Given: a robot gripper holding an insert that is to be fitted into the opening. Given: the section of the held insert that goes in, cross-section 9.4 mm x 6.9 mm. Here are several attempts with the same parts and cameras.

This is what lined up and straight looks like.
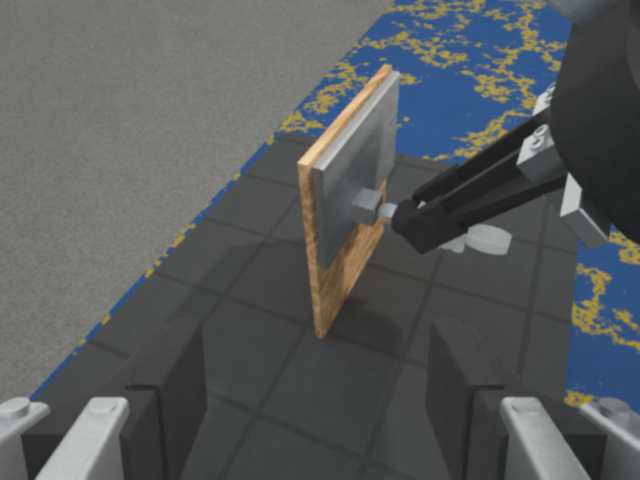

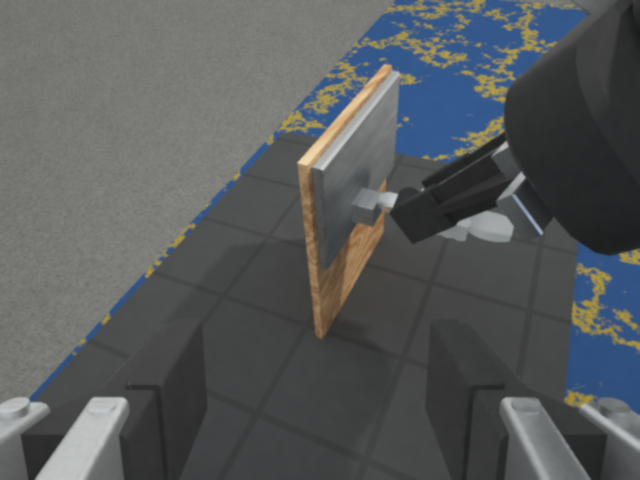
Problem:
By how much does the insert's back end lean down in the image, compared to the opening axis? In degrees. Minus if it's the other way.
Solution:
-1

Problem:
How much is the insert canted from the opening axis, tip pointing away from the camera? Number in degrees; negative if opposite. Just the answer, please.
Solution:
-2

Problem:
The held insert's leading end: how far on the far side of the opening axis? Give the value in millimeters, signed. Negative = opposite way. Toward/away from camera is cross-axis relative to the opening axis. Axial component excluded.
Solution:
-3.8
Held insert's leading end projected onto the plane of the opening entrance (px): (378, 199)
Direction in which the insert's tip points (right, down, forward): [-0.91, -0.26, 0.31]
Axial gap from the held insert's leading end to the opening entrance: 0.3 mm

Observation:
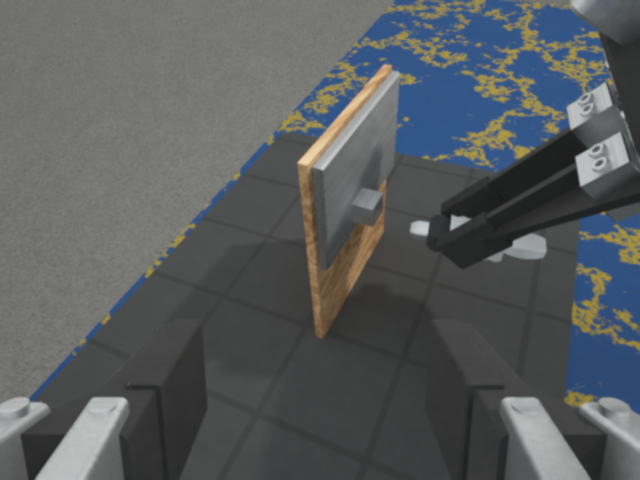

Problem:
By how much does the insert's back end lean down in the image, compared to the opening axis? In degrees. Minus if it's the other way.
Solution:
-7

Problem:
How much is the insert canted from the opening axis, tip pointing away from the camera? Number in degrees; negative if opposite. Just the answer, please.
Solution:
-9

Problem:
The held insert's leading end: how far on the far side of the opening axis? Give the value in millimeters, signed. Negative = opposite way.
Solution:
5.4
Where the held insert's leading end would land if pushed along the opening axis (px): (378, 220)
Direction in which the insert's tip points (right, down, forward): [-0.97, -0.15, 0.21]
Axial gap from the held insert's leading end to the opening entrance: 17.3 mm
